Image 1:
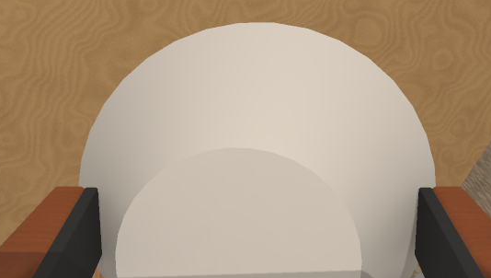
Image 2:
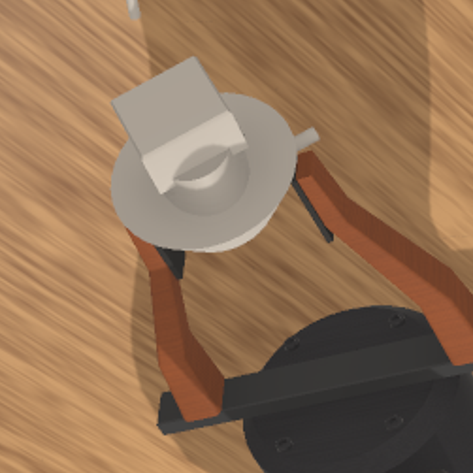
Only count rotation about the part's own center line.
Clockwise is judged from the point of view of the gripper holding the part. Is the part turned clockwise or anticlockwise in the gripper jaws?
Clockwise
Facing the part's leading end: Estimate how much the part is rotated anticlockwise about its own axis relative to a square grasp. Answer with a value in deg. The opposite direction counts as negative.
24.8
